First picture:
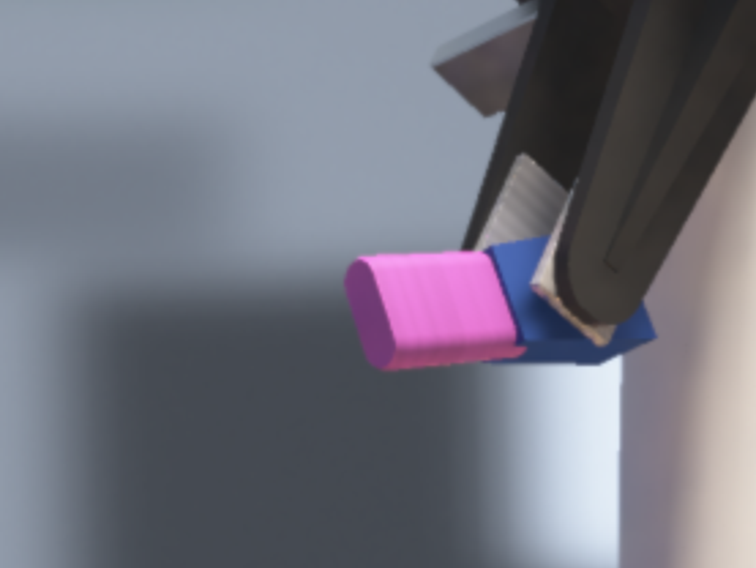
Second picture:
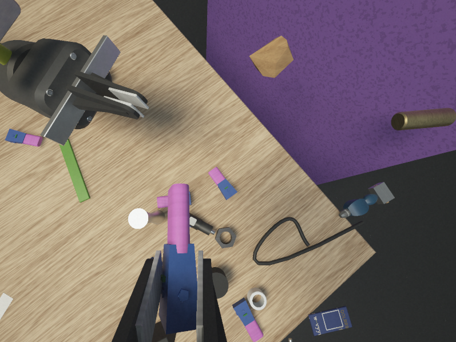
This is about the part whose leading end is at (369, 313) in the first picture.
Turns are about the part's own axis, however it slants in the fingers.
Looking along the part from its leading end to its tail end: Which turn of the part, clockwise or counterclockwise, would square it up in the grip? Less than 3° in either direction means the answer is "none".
clockwise
